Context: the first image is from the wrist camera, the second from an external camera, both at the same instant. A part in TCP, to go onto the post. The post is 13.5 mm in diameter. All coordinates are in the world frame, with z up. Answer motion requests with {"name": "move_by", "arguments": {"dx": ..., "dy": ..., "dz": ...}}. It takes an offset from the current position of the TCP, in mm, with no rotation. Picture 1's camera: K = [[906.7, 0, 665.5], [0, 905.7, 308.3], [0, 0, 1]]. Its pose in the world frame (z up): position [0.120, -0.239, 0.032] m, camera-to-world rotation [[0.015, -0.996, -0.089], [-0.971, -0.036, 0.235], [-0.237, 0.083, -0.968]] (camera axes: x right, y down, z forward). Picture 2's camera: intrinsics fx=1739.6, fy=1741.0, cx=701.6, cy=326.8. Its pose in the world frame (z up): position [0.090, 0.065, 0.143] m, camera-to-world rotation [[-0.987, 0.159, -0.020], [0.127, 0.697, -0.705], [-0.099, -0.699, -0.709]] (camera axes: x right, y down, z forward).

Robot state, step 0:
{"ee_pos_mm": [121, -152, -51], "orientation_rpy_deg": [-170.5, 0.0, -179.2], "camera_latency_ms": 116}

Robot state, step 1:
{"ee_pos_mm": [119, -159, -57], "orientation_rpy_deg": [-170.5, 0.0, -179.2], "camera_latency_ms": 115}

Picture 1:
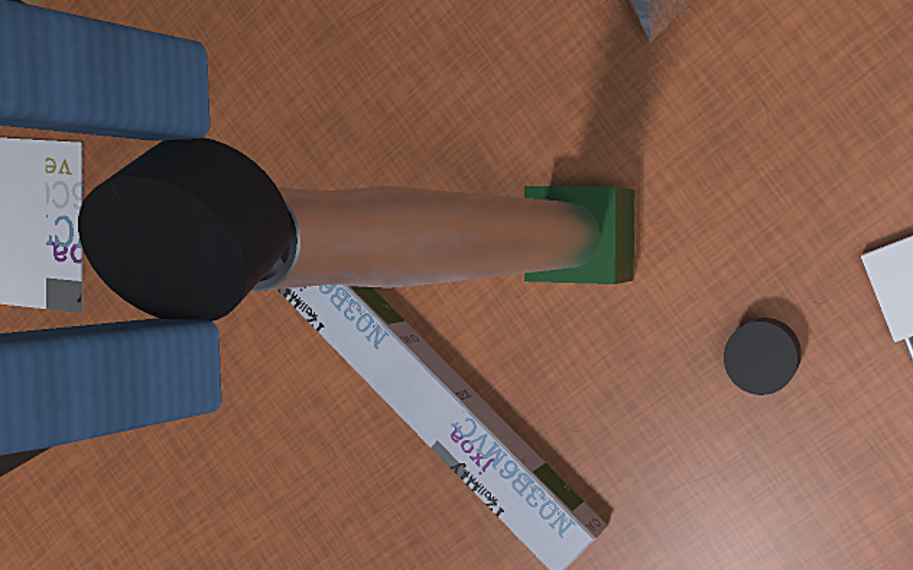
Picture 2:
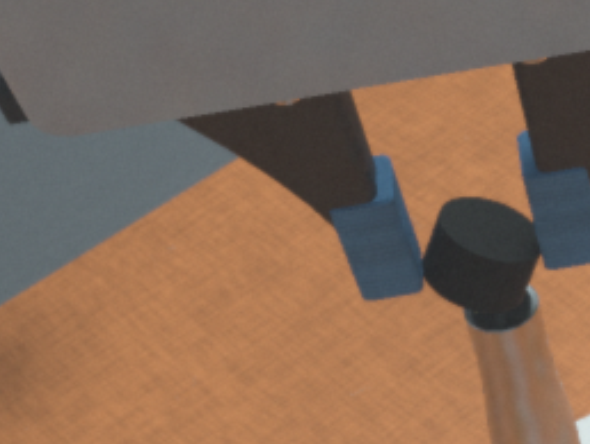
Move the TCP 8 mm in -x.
{"name": "move_by", "arguments": {"dx": -8, "dy": 0, "dz": 0}}
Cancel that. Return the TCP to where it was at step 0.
{"name": "move_by", "arguments": {"dx": 2, "dy": 7, "dz": 6}}
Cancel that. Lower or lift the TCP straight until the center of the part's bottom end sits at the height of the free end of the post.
{"name": "move_by", "arguments": {"dx": 0, "dy": 0, "dz": -7}}
